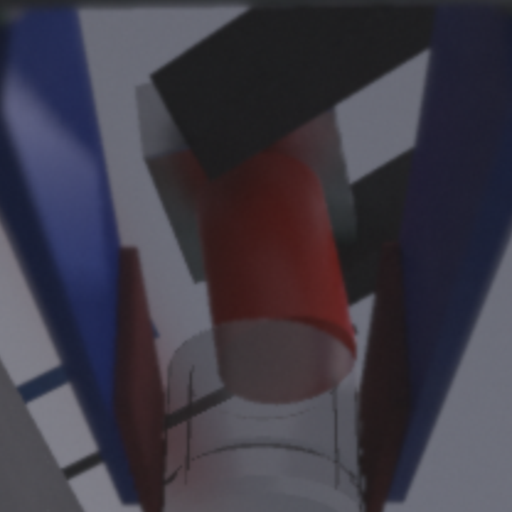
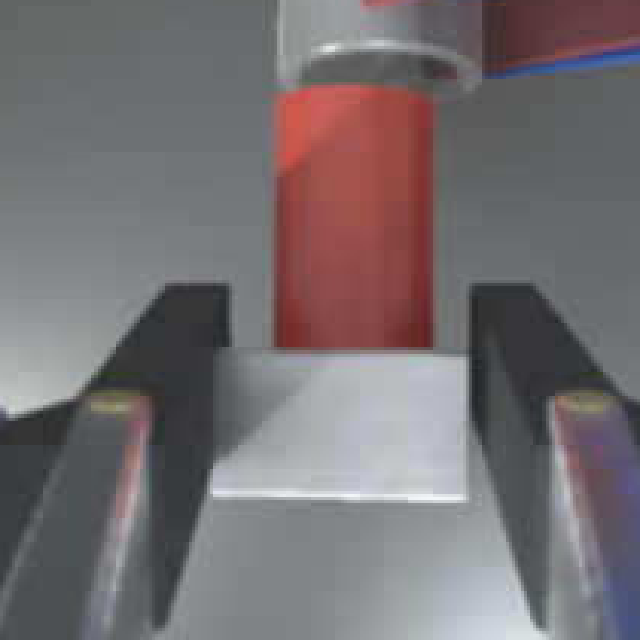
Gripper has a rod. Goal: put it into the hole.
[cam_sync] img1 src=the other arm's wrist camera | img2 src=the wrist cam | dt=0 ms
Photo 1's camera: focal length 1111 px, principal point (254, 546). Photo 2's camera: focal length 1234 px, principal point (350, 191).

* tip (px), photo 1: (287, 362)
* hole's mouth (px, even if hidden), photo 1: (262, 375)
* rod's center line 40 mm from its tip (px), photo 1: (255, 185)
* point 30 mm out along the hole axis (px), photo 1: (263, 228)
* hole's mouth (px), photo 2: (379, 82)
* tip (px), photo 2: (355, 101)
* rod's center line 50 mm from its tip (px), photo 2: (352, 455)
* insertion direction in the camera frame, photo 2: [0.00, -0.96, 0.26]
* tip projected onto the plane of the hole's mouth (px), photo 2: (355, 74)
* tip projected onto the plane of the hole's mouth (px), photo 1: (288, 384)
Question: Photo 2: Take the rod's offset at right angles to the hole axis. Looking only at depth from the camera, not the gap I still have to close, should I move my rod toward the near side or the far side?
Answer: Toward the far side.
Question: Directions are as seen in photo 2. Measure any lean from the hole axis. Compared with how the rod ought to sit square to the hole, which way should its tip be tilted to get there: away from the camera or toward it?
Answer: Away from the camera
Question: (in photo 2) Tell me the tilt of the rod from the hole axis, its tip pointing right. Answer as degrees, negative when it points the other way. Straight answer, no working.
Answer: 0
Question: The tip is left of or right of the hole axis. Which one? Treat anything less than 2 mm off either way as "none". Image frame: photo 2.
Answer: left
